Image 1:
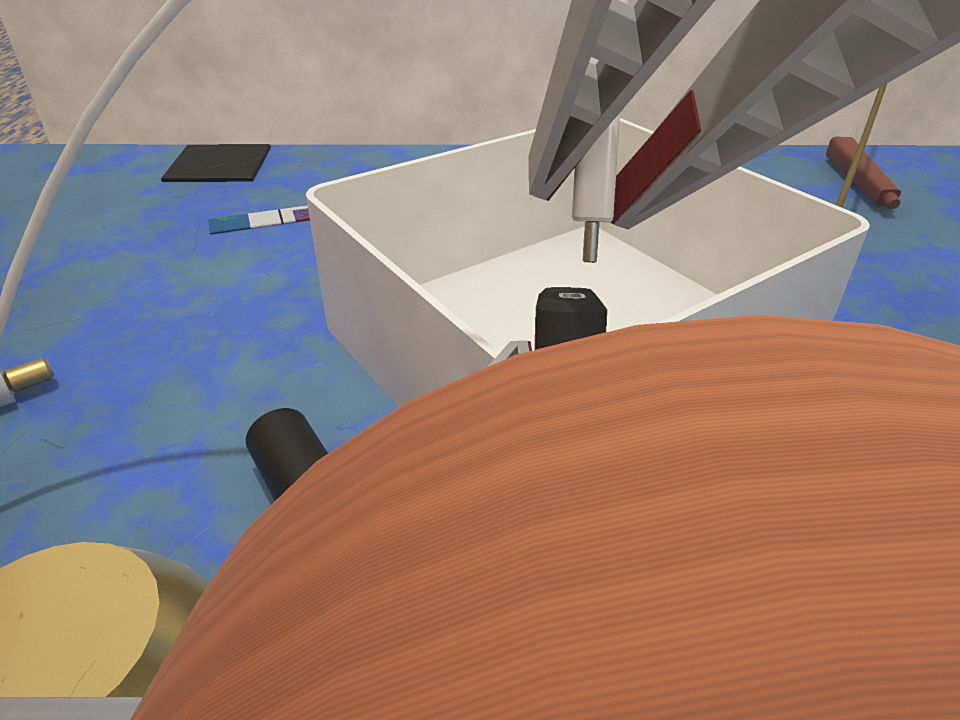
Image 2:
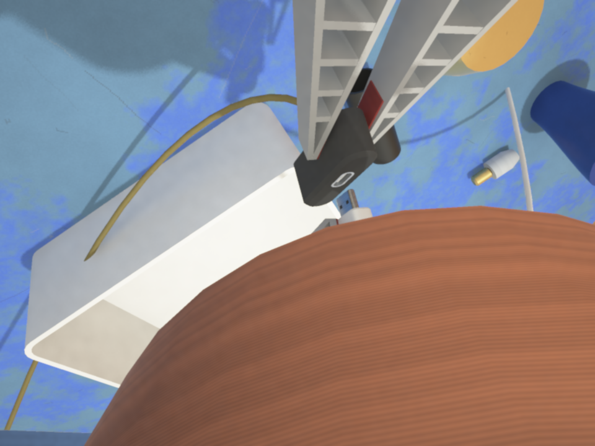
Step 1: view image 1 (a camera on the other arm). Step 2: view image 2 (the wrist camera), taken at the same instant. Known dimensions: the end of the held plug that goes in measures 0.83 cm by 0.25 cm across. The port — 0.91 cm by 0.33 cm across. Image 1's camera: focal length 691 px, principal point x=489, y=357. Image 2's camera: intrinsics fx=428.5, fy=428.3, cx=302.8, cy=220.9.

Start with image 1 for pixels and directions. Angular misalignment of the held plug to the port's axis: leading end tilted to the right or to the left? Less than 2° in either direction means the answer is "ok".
ok
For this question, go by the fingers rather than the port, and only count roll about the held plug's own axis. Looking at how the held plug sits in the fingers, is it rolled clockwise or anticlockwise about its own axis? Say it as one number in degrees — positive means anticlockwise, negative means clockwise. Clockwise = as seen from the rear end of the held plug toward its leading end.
-28
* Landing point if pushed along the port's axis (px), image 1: x=588, y=297
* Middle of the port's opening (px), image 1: x=572, y=295
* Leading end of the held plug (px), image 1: x=589, y=261
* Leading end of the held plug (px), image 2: x=344, y=194
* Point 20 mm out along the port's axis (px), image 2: x=360, y=238
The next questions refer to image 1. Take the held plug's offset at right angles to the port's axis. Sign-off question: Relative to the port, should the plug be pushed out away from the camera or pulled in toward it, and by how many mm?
Out away from the camera, 2.7 mm
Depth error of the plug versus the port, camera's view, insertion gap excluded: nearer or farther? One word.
nearer
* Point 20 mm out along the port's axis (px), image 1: x=576, y=183
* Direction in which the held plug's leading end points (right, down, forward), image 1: [-0.04, 0.98, 0.18]
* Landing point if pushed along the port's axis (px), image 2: x=339, y=176
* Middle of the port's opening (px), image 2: x=342, y=179
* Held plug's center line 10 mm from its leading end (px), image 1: x=593, y=203
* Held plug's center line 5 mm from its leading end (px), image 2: x=349, y=209
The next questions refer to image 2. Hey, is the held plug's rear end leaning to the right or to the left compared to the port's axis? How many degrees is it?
1° left
